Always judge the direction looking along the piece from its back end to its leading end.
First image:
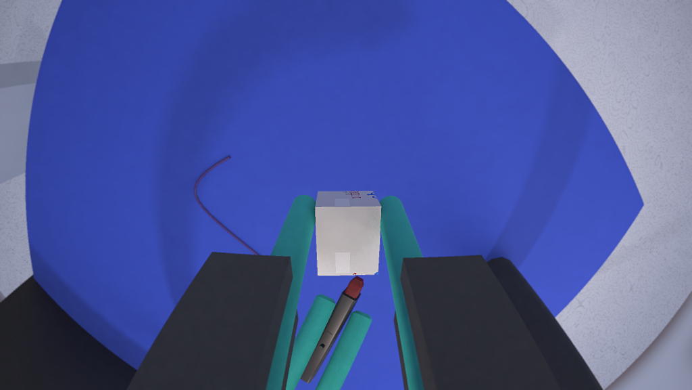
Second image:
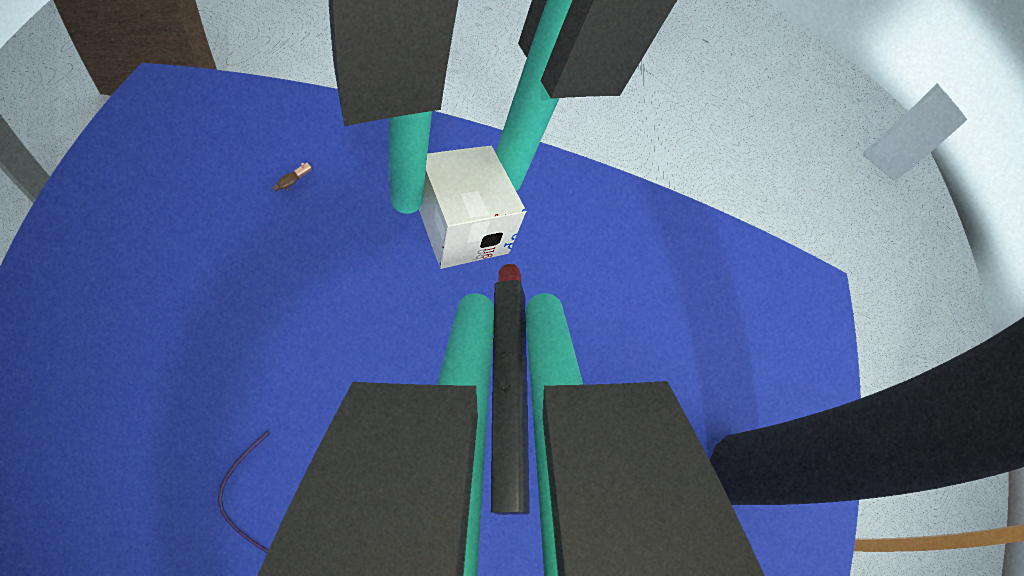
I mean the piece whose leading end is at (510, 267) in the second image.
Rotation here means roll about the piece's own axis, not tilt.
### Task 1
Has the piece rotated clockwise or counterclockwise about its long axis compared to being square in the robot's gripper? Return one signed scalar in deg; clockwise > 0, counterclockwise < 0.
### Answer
-11

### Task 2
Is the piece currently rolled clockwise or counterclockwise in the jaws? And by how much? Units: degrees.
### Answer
11 degrees counterclockwise
